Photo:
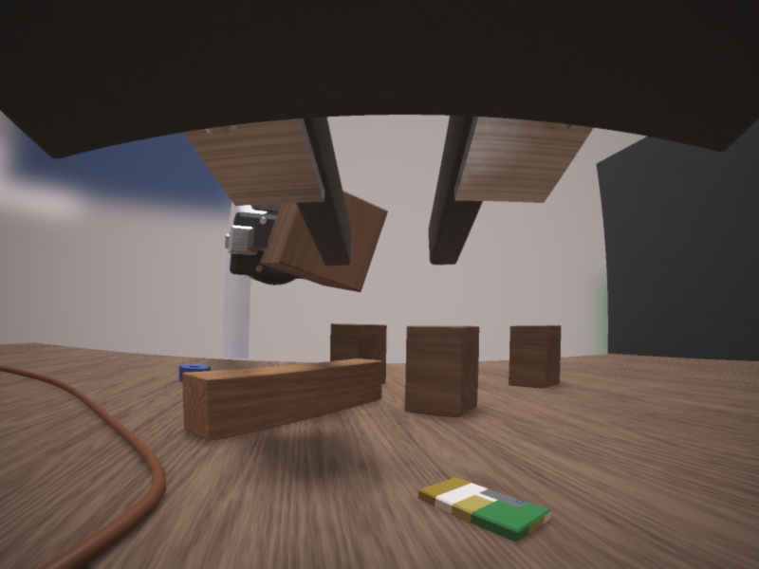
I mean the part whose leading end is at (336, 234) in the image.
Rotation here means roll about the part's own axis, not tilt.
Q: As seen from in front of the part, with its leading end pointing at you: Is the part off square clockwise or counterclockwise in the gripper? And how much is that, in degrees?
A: clockwise, 15 degrees
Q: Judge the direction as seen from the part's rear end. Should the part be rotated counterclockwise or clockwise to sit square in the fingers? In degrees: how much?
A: clockwise, 15 degrees
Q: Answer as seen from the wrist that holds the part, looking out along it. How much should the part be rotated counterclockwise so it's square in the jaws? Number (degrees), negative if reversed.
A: -15
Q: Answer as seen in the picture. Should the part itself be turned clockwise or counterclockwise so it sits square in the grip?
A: counterclockwise
